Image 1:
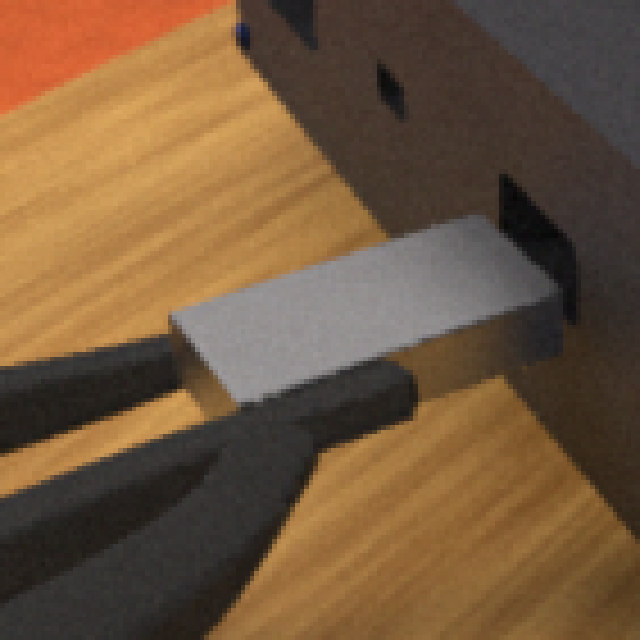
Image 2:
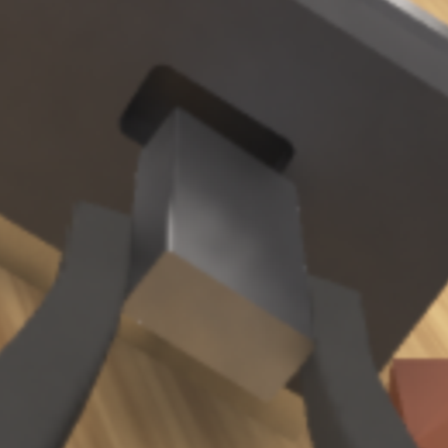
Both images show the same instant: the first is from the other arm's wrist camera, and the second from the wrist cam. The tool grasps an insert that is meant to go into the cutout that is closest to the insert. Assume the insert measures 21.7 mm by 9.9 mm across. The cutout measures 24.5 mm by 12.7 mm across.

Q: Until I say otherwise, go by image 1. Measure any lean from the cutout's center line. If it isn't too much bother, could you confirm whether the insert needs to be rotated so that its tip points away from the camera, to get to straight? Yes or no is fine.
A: No
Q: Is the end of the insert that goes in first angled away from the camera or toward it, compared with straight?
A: away
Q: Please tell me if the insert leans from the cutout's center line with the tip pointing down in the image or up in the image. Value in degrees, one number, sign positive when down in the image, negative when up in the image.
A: -4.0
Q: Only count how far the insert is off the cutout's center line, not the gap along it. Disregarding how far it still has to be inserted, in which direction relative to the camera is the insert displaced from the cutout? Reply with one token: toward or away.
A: toward
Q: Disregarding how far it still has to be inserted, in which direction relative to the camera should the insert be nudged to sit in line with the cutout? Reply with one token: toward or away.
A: away
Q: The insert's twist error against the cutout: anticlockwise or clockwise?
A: The twist error is clockwise.
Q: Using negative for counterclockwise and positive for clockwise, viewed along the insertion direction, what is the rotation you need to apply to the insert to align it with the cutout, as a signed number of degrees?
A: -4.1°
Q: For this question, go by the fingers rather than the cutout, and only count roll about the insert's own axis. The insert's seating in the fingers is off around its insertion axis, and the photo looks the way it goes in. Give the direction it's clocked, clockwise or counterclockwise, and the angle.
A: clockwise, 15.5°
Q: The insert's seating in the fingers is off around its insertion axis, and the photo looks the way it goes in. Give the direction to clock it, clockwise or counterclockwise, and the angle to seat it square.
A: counterclockwise, 15.5°
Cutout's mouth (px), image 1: (537, 247)
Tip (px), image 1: (518, 282)
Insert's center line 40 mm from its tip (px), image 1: (235, 379)
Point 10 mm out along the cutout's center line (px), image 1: (466, 265)
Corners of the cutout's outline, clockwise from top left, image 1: (498, 165), (577, 246), (578, 334), (500, 249)
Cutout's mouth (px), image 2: (206, 137)
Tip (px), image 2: (218, 172)
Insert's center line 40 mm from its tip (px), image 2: (218, 310)
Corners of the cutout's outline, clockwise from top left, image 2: (157, 58), (300, 147), (253, 214), (112, 128)
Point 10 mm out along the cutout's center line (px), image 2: (199, 161)
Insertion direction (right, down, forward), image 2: [0.09, -0.30, 0.95]
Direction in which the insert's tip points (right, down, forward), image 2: [0.00, -0.36, 0.93]
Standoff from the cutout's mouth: 4.4 mm
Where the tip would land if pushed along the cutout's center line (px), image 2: (220, 162)
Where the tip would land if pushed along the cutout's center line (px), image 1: (549, 274)
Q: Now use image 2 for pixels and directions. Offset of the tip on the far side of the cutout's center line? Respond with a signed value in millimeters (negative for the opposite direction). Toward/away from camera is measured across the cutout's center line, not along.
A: 3.1
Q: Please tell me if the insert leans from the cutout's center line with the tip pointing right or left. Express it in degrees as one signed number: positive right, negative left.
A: -6.0
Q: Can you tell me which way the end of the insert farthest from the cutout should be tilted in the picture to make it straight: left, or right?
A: Left
